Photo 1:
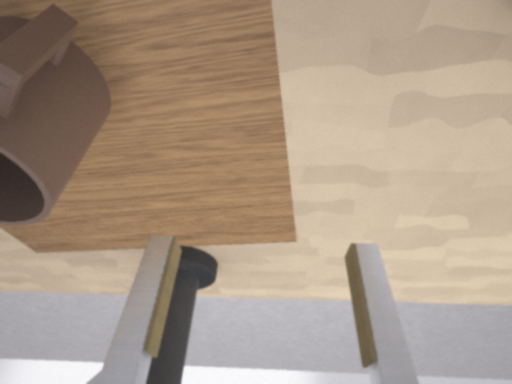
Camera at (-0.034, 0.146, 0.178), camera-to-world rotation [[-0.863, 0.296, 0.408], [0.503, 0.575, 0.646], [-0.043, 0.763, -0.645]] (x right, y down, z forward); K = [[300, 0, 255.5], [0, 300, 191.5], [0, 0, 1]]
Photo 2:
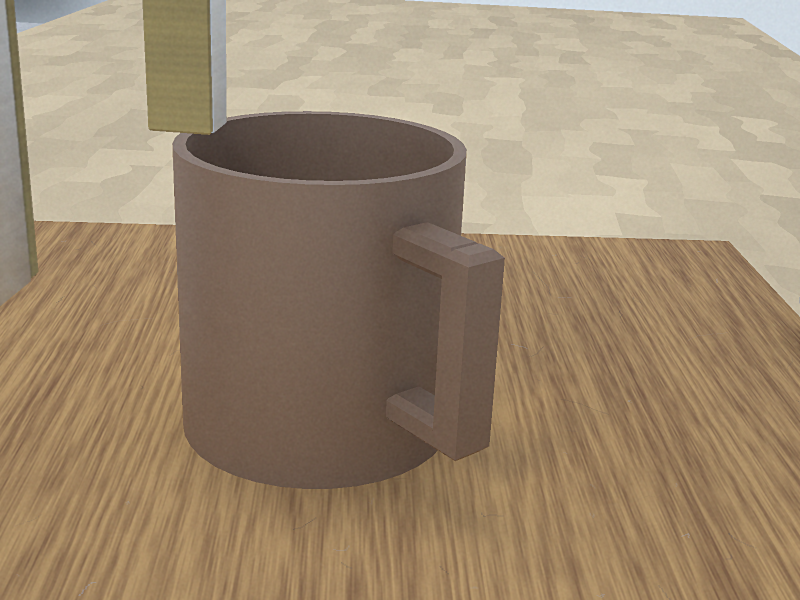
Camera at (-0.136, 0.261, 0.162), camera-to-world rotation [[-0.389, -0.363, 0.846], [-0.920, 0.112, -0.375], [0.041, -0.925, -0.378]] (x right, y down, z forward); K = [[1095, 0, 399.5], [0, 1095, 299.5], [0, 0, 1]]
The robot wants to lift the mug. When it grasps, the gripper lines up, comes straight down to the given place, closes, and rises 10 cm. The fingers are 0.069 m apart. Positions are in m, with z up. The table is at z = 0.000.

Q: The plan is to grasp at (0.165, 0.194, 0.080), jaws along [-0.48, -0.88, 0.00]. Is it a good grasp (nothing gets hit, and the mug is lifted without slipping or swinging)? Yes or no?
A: Yes
